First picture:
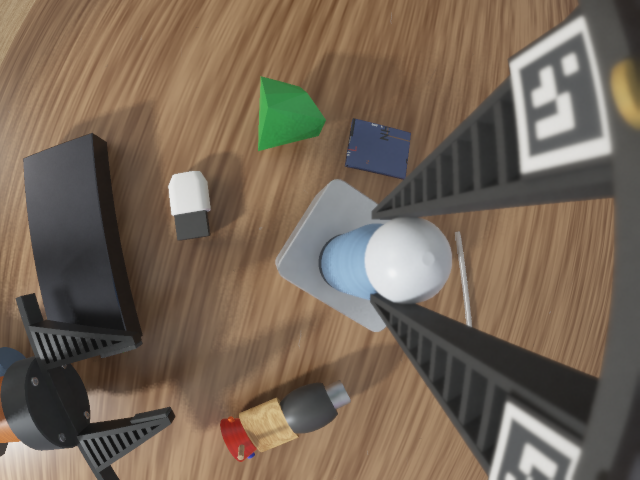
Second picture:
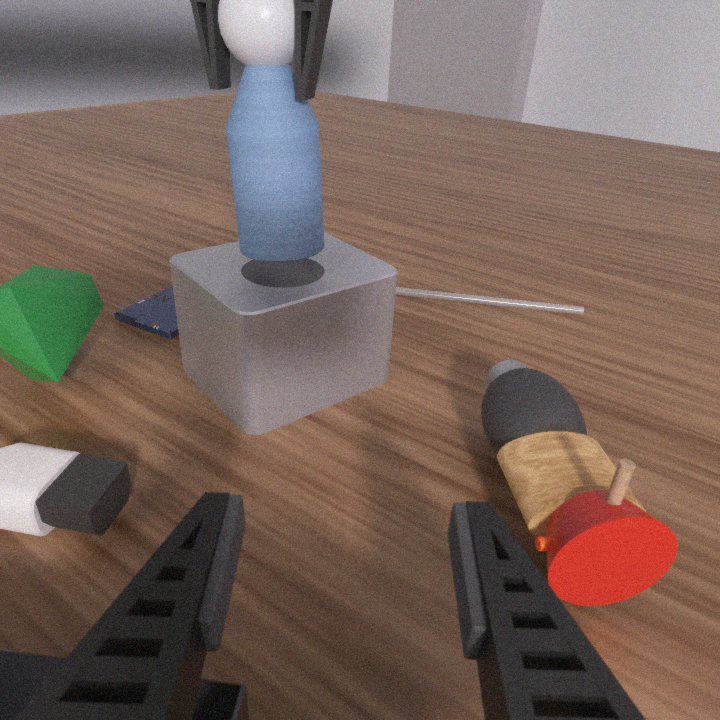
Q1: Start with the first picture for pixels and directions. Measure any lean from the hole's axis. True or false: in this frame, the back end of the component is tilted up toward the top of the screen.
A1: True

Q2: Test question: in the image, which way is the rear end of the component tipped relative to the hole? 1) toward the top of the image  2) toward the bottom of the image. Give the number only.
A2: 1
